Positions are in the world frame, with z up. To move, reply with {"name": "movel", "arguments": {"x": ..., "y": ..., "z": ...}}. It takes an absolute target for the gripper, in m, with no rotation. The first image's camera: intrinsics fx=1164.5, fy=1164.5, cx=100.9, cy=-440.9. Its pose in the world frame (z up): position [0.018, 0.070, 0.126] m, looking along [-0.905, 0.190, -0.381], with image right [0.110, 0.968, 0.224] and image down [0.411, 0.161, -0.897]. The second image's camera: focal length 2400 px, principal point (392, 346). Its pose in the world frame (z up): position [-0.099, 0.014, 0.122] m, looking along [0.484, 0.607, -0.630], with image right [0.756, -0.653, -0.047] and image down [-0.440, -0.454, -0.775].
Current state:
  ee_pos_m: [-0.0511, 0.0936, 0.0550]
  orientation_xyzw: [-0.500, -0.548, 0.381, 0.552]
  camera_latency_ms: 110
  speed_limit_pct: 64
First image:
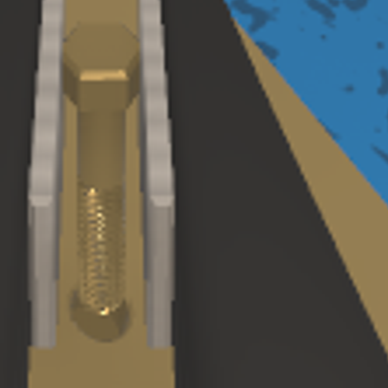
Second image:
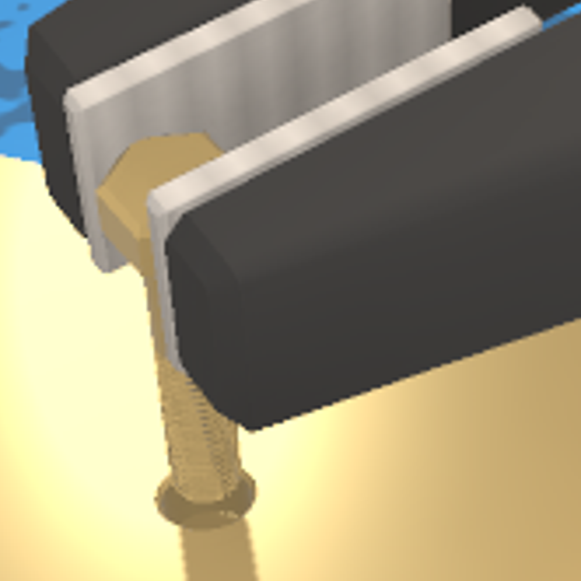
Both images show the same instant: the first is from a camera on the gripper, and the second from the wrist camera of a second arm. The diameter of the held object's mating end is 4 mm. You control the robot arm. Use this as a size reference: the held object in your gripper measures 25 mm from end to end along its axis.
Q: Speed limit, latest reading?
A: 64%

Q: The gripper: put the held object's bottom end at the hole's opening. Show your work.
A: Now at [-0.0511, 0.0936, 0.0550]
Move by [0.0000, 0.0003, -0.0017]
x: -0.0511 + 0.0000 = -0.0511
y: 0.0936 + 0.0003 = 0.0939
z: 0.0550 - 0.0017 = 0.0533
=> {"name": "movel", "arguments": {"x": -0.0511, "y": 0.0939, "z": 0.0533}}
